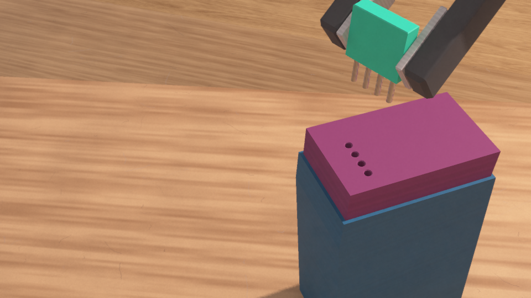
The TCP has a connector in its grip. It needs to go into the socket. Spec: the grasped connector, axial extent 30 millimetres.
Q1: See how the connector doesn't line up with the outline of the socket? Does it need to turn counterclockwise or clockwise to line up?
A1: clockwise
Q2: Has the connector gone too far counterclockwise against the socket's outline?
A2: Yes
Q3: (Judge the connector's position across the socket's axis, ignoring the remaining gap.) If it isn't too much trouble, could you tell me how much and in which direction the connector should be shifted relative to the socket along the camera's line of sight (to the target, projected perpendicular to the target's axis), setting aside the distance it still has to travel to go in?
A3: 2.2 mm toward the camera
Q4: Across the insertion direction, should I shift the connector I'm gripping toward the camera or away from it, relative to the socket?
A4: I should shift it toward the camera.
